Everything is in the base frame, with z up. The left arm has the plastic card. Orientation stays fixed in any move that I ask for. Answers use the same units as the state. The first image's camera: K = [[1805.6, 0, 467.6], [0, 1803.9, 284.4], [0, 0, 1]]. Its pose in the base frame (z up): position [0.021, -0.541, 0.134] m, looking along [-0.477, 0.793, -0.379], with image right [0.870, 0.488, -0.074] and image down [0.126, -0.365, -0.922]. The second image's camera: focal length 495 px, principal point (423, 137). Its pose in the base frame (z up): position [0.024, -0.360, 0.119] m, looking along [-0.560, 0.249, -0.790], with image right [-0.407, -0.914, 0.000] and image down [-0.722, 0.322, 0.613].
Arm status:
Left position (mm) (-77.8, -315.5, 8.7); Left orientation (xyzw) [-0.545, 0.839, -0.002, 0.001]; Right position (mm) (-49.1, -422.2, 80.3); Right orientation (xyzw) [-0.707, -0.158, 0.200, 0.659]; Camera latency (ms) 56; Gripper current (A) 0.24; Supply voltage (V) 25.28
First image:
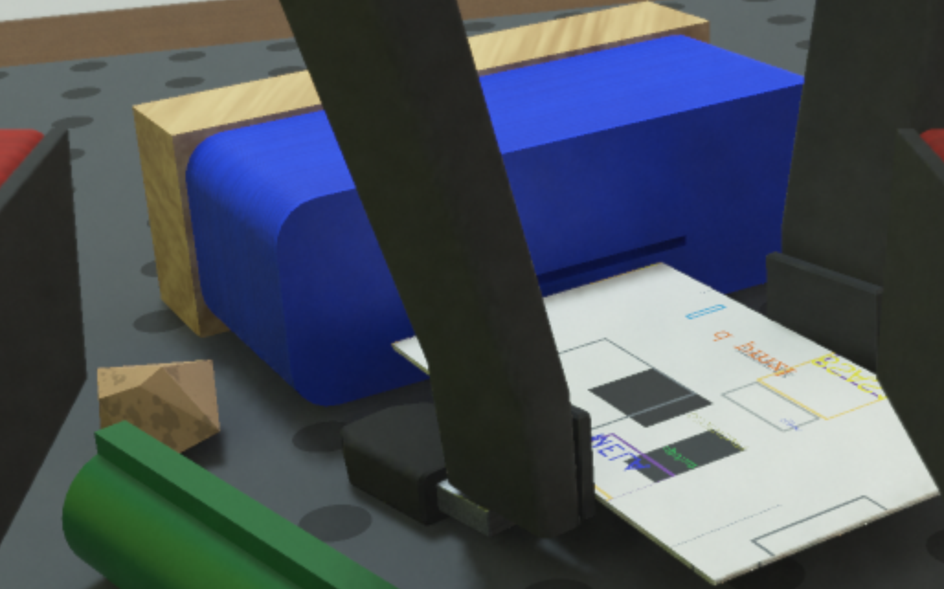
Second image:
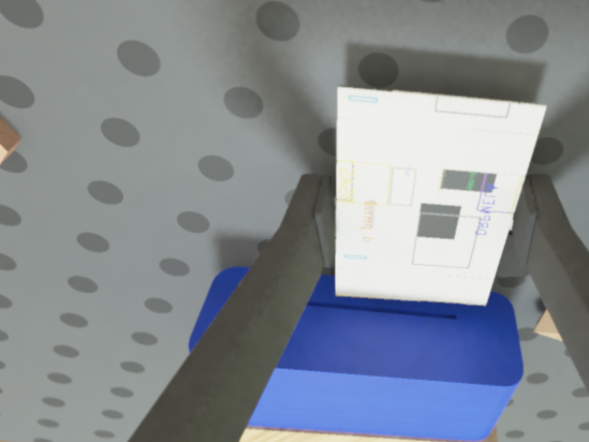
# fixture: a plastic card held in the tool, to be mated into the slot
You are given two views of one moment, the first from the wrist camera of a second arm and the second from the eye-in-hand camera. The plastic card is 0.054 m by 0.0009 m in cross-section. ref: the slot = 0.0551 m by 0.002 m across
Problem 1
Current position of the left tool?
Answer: (-77.8, -315.5, 8.7)

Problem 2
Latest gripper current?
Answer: 0.24 A

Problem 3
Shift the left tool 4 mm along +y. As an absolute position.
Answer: (-77.8, -311.5, 8.7)

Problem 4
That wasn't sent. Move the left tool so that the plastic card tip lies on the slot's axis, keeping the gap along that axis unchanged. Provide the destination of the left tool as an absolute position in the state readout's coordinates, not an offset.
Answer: (-72.7, -307.7, 8.8)
